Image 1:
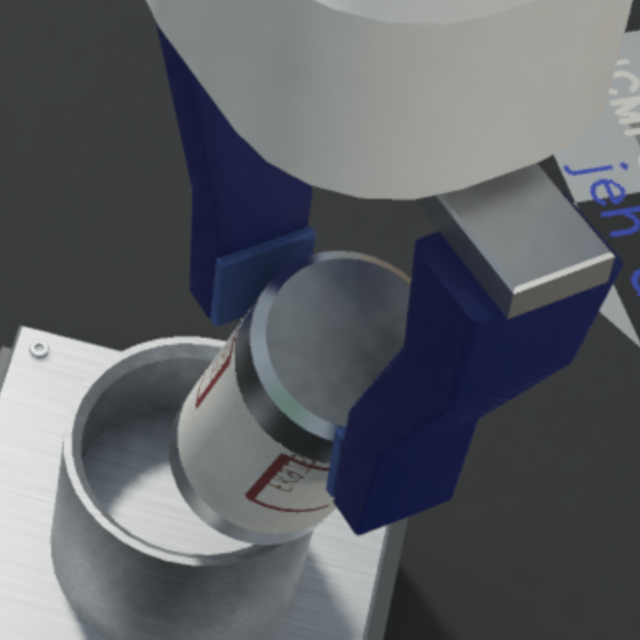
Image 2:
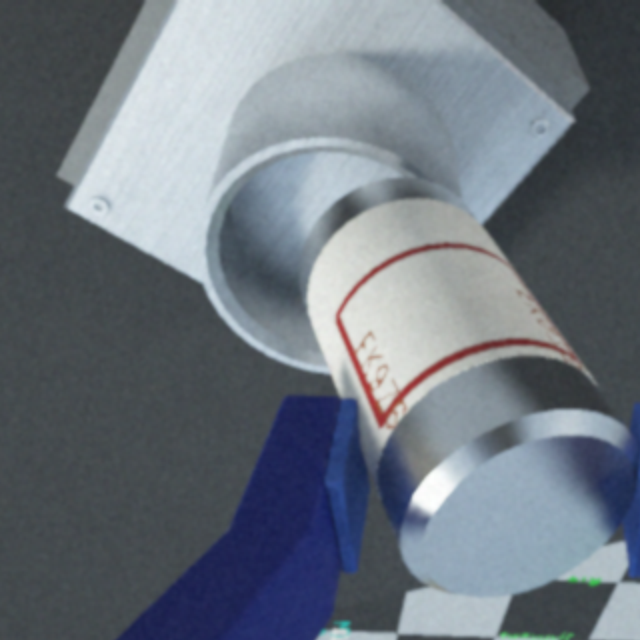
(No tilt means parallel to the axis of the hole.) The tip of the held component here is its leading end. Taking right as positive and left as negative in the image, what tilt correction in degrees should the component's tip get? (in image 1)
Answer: 9°
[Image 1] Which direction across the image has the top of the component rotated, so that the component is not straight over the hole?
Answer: Right
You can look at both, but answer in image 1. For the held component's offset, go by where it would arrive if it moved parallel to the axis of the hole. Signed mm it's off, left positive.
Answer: -10.7 mm
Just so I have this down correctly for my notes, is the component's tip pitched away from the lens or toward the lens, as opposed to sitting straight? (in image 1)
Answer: Away
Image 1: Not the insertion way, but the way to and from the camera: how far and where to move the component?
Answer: 4.4 mm farther from the camera
